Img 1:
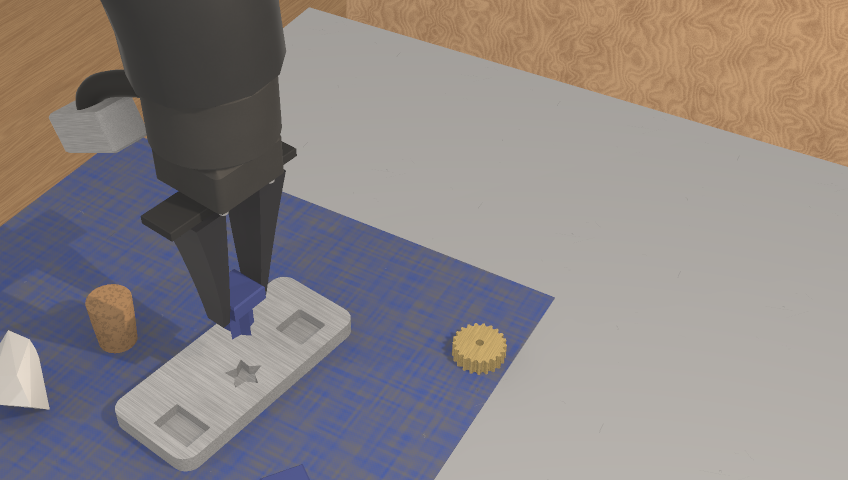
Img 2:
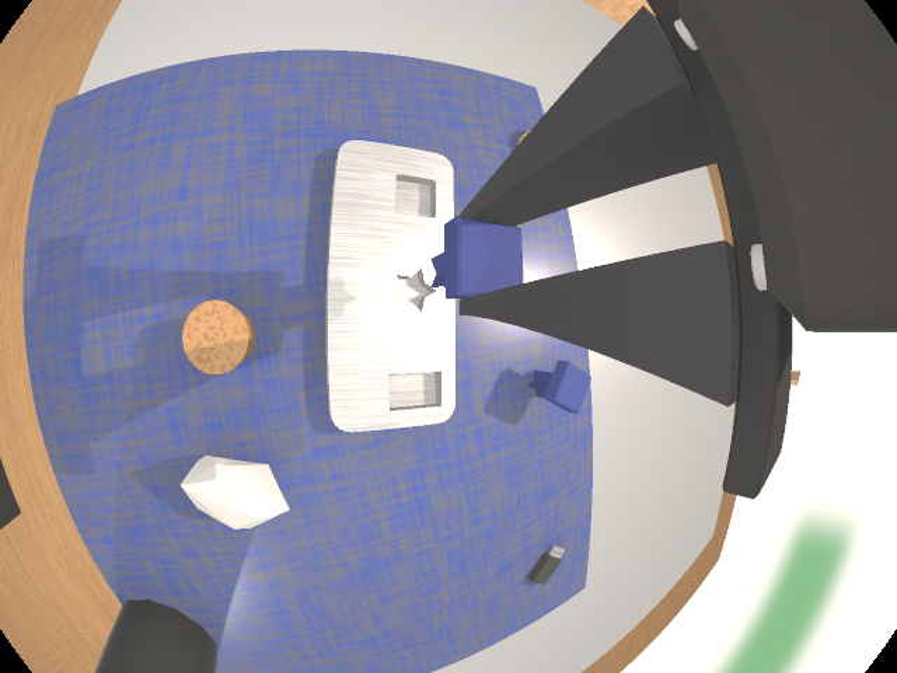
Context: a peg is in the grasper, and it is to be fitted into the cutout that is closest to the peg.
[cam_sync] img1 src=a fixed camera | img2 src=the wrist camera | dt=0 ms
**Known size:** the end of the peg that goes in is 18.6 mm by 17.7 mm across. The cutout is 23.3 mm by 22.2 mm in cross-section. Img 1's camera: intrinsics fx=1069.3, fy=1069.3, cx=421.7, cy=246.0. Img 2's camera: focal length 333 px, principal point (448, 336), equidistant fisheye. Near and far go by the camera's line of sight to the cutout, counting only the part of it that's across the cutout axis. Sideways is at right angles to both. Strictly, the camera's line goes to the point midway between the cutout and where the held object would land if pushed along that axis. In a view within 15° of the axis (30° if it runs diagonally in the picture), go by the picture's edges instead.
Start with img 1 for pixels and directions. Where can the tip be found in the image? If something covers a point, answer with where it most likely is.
(239, 329)
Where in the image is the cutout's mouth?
(243, 373)
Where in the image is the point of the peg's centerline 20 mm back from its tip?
(236, 305)
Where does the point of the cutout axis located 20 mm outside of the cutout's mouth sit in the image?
(241, 351)
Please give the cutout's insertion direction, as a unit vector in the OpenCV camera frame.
[-0.02, 0.74, 0.67]
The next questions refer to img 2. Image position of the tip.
(447, 274)
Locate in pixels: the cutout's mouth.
(414, 289)
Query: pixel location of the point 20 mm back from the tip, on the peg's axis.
(471, 265)
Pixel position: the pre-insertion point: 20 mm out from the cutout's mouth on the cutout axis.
(429, 284)
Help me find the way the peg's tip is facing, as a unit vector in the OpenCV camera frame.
[-0.42, -0.01, 0.91]
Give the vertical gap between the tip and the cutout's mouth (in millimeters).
38.9
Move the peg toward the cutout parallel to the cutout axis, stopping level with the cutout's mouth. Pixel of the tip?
(415, 287)
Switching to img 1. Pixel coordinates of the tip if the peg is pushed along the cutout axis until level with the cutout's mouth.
(245, 372)
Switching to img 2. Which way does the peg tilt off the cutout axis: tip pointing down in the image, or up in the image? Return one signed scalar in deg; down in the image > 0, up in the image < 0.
-0.1
